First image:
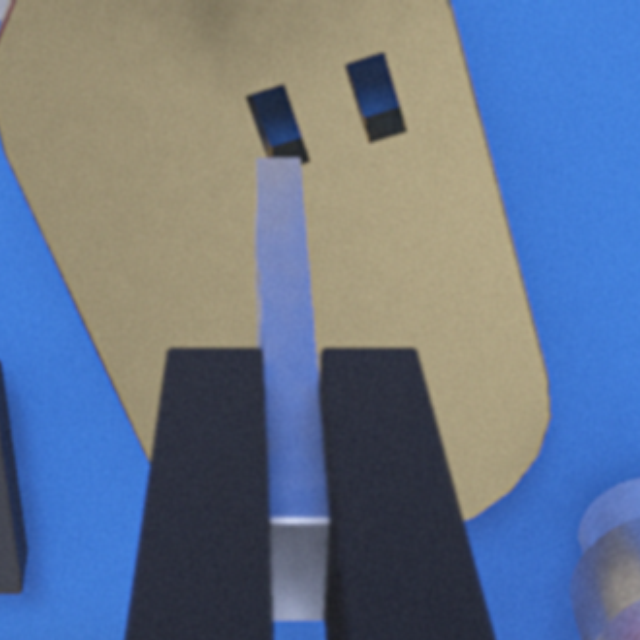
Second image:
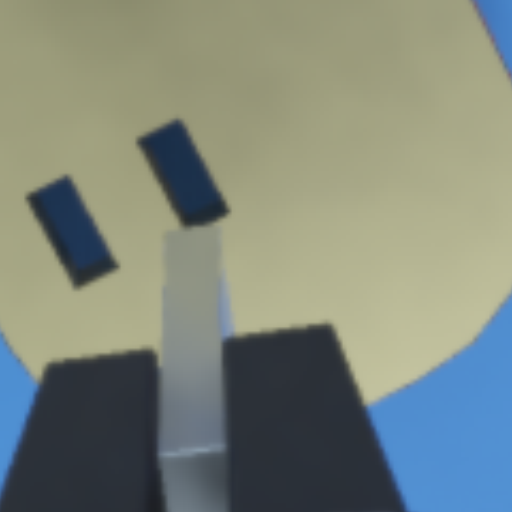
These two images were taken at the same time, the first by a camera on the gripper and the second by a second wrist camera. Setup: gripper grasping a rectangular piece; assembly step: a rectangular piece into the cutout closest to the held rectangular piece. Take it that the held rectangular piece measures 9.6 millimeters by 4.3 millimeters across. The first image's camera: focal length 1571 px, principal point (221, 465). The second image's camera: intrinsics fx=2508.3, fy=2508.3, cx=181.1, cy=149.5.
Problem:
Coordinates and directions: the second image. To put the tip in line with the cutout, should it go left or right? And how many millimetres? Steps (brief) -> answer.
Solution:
Tip at (200, 284), cutout at (183, 176)
Gap along the axis ≈ 22.8 mm
Pushed straight in, it lands at (200, 211)
Its miss has a component of 16.7 px right
Scale that way ≈ 11.31 px/mm
Offset = 16.7 / 11.31 = 1.5 mm
Answer: 1.5 mm left

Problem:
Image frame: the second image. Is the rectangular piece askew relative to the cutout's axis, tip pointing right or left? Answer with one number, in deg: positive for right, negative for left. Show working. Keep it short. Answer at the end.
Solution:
Tip at (200, 284)
30 mm back along its center line: (202, 403)
If it were straight, that would be at (200, 409)
The difference has a component of 1.3 px right
At about 14.7 px/mm, that's 1.3 / 14.7 = 0.1 mm
Its rear end leans asin(0.1 / 30) = 0° that way
Answer: 0

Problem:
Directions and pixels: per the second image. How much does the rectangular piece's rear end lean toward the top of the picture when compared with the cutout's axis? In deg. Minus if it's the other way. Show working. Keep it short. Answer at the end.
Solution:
Tip at (200, 284)
30 mm back along its center line: (202, 403)
If it were straight, that would be at (200, 409)
The difference has a component of 6.3 px toward the top of the picture
At about 13.95 px/mm, that's 6.3 / 13.95 = 0.5 mm
Its rear end leans asin(0.5 / 30) = 1° that way, so its tip points toward the bottom of the picture
Answer: 1

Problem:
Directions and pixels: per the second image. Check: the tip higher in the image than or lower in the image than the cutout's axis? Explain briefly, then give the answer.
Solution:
Tip at (200, 284), cutout at (183, 176)
Gap along the axis ≈ 22.8 mm
Pushed straight in, it lands at (200, 211)
Its miss has a component of 34.5 px toward the bottom of the picture
Scale that way ≈ 10.96 px/mm
Offset = 34.5 / 10.96 = 3.1 mm
Answer: lower

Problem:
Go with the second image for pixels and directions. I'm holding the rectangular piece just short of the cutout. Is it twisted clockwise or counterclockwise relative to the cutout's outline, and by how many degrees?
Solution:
Clockwise, 19 degrees.

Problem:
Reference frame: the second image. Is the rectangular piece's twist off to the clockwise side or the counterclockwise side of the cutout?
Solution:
clockwise
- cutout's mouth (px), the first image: (278, 129)
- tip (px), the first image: (276, 202)
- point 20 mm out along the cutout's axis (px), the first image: (285, 218)
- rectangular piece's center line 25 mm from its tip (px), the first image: (284, 347)
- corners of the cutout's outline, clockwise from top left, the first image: (244, 95), (284, 83), (311, 162), (272, 173)
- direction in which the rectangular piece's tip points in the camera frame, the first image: [0.00, -0.62, 0.78]
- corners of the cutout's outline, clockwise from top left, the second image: (135, 139), (180, 116), (231, 213), (186, 235)
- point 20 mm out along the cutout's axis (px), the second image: (182, 236)
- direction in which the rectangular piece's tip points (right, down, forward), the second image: [0.00, -0.22, 0.98]
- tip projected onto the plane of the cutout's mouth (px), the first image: (269, 101)

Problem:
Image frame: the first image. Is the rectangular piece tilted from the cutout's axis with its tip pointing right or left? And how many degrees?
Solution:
0 degrees
